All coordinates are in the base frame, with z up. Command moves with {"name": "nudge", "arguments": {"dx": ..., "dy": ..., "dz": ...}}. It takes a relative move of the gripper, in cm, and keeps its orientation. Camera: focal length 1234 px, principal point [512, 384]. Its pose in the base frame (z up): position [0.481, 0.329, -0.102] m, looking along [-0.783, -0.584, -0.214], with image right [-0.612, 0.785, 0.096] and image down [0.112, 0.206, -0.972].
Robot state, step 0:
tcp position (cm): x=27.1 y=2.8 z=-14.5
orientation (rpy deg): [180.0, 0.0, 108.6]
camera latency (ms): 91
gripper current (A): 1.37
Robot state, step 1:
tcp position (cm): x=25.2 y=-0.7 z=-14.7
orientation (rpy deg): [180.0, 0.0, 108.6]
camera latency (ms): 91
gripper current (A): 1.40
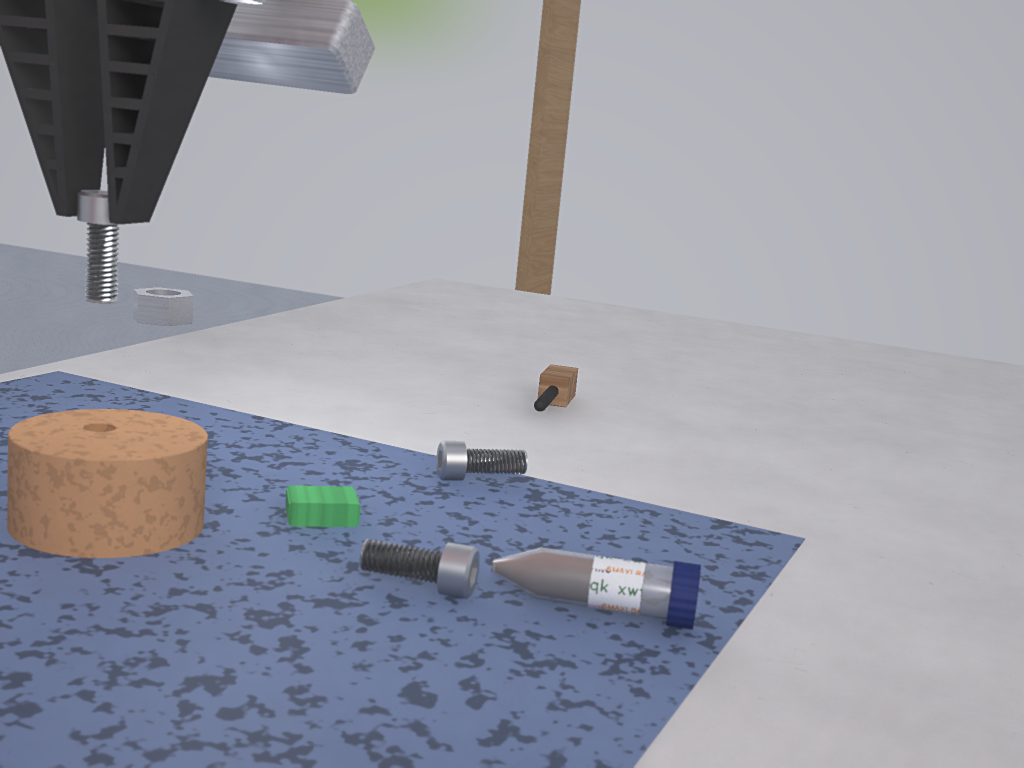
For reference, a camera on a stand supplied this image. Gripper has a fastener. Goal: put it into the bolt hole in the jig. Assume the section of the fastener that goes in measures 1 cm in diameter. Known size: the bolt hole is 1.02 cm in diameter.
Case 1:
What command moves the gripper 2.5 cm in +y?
{"name": "nudge", "arguments": {"dx": 0.0, "dy": 2.5, "dz": 0.0}}

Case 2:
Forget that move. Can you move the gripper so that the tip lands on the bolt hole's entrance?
{"name": "nudge", "arguments": {"dx": 0.1, "dy": 0.3, "dz": -4.1}}
